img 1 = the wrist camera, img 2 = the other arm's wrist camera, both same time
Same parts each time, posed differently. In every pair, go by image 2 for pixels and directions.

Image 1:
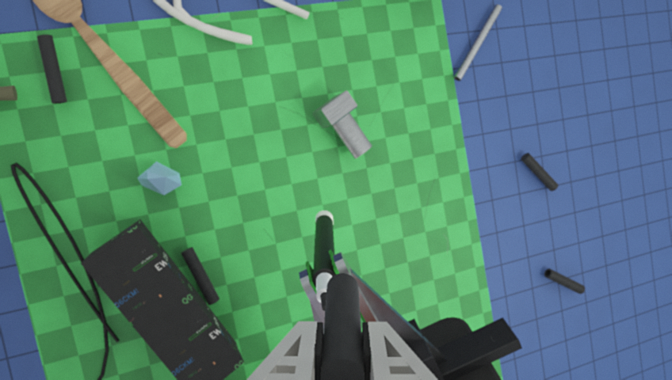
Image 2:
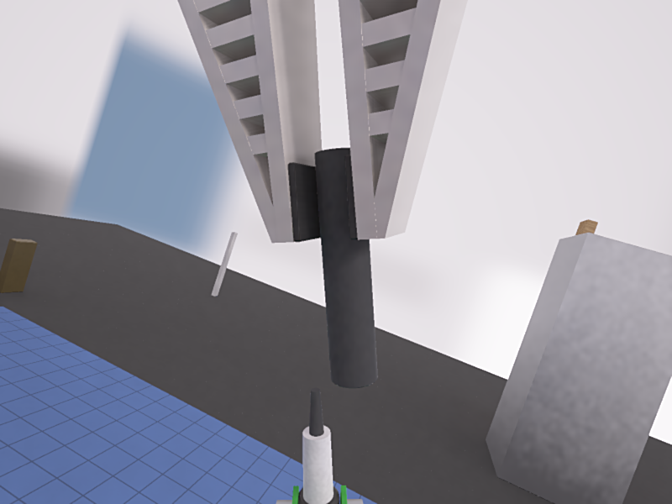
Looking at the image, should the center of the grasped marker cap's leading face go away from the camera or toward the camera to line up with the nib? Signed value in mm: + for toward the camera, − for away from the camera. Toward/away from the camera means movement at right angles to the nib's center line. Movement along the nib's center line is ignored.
4.2

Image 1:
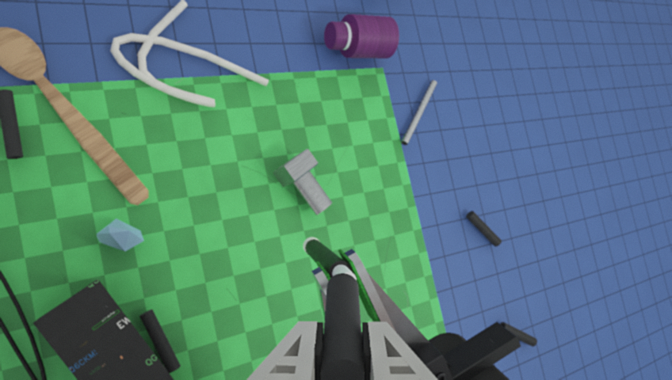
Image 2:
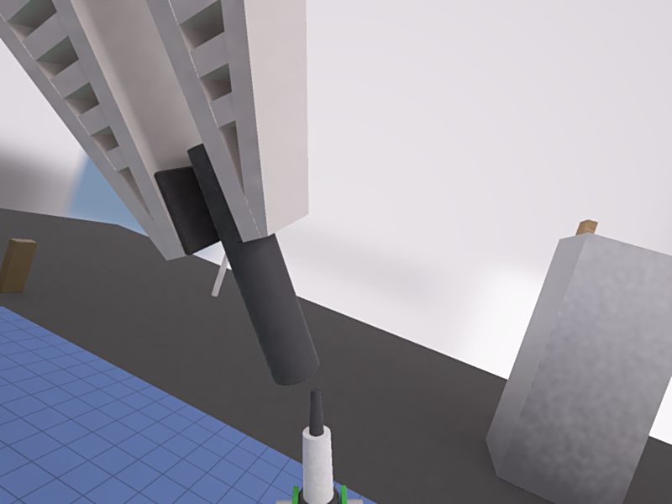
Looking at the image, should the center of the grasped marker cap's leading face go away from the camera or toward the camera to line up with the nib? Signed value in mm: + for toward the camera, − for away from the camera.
2.2

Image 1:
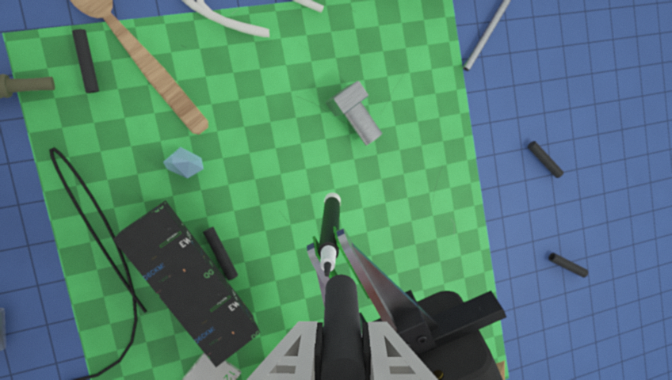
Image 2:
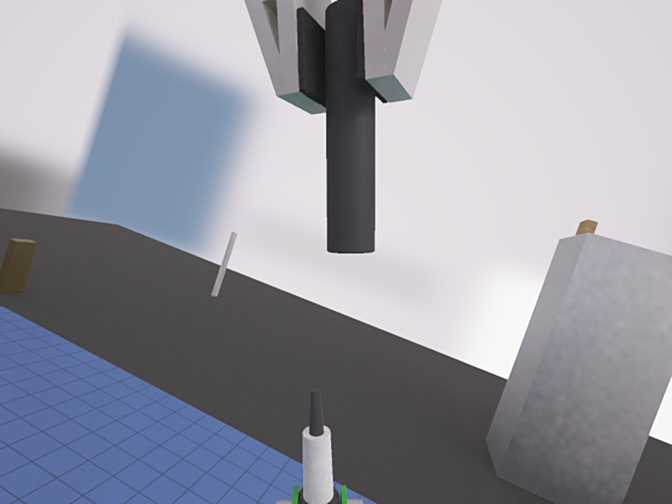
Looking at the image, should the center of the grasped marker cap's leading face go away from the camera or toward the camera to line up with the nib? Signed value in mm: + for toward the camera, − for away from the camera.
4.3

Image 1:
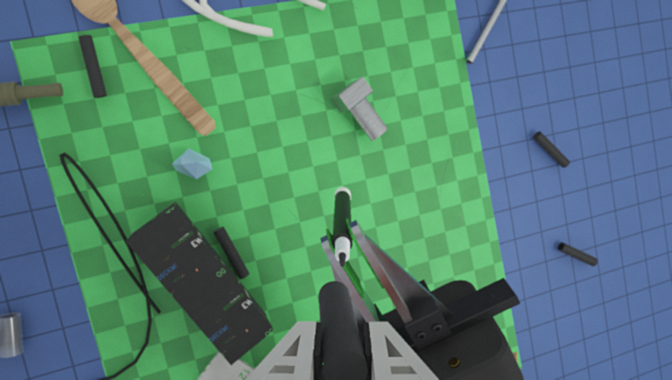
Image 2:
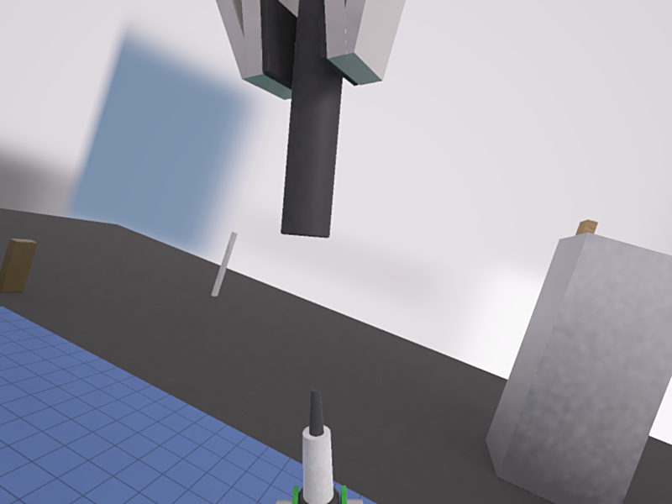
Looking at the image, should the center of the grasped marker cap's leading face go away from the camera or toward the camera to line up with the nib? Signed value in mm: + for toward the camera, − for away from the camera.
3.2

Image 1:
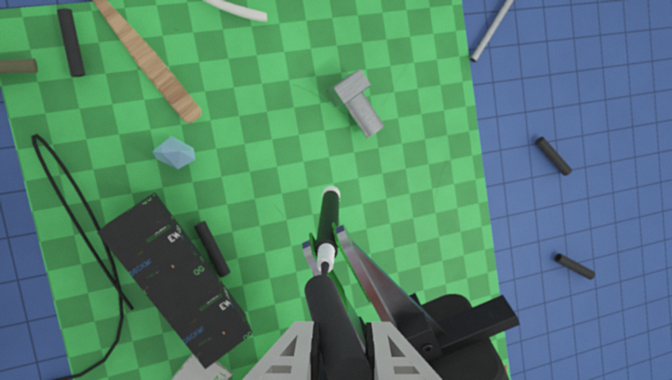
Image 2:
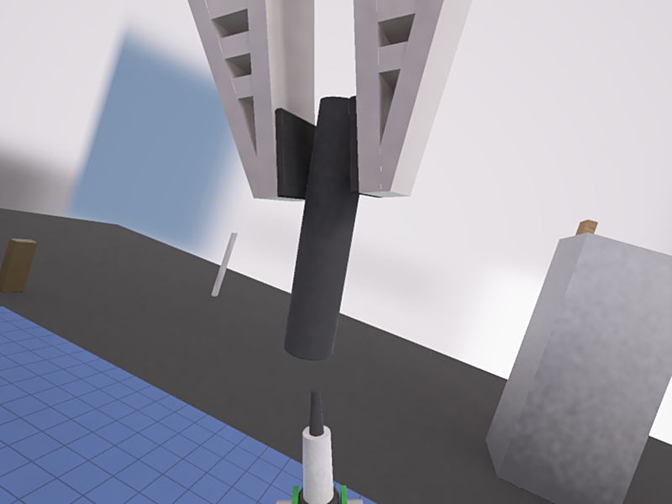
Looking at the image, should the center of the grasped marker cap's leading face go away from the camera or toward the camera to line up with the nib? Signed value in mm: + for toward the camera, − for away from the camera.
0.0

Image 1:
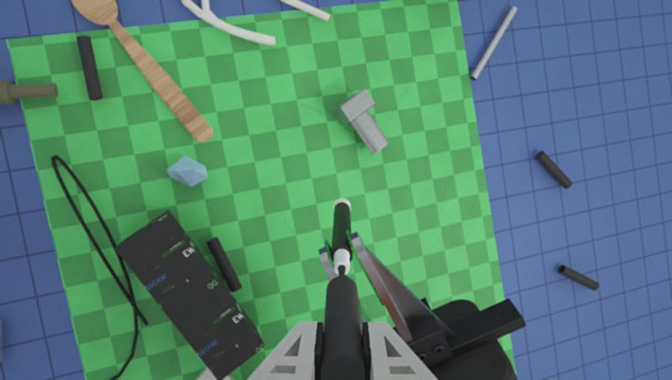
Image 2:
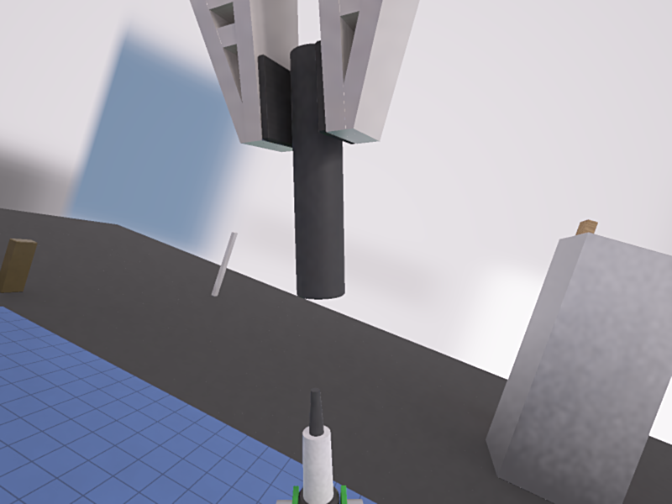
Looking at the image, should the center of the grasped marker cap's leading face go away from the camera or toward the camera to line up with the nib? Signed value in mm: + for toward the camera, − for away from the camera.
3.0
